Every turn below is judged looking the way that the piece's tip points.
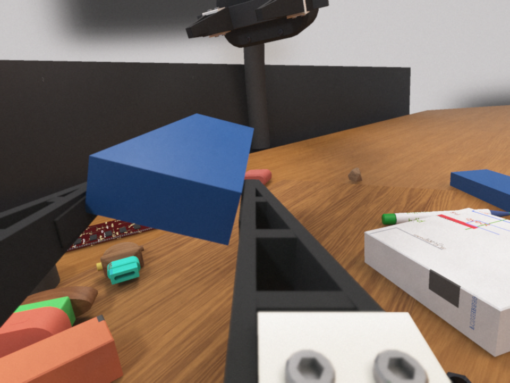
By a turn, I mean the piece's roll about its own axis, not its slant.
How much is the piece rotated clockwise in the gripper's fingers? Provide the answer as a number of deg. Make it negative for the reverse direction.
14.1
